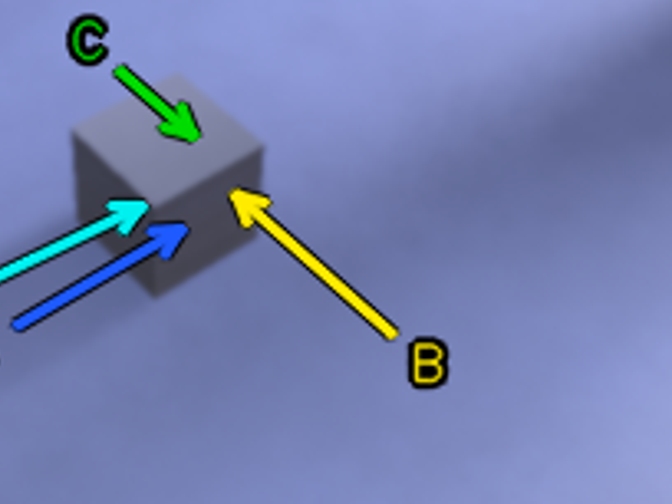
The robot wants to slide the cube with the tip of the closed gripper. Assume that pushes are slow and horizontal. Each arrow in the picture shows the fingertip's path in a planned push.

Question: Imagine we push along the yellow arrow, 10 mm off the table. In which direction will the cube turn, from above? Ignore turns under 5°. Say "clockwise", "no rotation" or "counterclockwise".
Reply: counterclockwise
